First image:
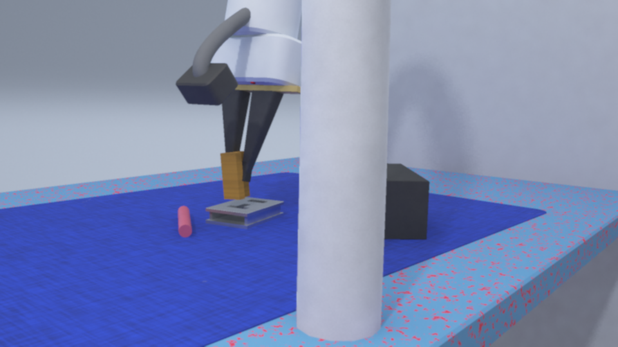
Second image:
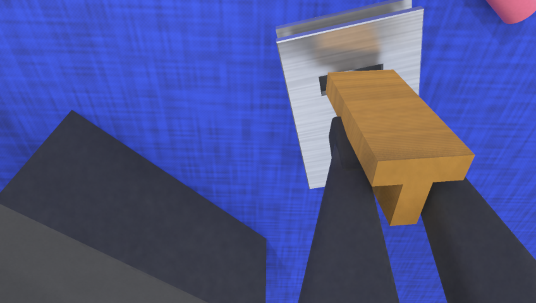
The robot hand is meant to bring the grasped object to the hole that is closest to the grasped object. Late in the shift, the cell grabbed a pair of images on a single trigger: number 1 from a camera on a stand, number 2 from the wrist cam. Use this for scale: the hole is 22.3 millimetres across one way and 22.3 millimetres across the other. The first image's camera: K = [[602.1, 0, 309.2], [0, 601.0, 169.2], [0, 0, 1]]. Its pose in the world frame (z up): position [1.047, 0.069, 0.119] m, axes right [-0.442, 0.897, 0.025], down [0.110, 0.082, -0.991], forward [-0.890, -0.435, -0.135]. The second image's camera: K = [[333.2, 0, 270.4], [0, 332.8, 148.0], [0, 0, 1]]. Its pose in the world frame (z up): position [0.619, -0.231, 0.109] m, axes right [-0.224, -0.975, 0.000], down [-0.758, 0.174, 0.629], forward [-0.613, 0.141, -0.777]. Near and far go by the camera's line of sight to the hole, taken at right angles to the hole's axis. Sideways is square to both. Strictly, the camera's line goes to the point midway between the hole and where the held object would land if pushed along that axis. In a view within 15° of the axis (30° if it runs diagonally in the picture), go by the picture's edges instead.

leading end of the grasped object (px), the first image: (239, 197)
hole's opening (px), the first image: (241, 205)
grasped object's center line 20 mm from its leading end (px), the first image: (238, 177)
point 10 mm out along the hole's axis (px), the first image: (241, 196)
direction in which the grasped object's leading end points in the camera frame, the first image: [0.07, 0.99, 0.10]
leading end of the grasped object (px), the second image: (355, 100)
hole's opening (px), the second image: (352, 97)
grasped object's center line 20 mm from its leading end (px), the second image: (376, 133)
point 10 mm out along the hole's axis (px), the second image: (358, 112)
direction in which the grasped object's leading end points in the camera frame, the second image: [-0.10, -0.60, 0.79]
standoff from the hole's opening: 0.90 cm
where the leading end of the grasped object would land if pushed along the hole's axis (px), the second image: (350, 87)
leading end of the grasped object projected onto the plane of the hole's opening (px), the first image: (239, 206)
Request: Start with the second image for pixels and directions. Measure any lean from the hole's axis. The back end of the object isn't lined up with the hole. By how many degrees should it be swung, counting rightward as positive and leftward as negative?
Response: -6°
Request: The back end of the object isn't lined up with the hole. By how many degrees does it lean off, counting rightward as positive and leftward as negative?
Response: +6°
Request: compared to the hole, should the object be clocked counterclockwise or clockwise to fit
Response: counterclockwise
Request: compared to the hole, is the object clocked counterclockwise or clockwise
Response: clockwise
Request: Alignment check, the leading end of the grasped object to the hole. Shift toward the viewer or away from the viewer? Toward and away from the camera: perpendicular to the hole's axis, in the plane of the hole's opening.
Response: away
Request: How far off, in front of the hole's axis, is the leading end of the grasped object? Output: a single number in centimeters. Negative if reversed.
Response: 0.42
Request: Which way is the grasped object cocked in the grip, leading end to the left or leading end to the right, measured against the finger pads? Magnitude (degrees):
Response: left, 6°
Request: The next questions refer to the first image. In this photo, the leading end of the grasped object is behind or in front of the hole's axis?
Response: in front
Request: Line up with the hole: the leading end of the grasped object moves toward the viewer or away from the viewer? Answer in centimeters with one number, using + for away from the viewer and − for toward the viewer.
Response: 0.38
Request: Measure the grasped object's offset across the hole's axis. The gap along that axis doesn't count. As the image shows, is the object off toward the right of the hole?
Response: No
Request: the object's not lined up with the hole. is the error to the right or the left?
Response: to the left
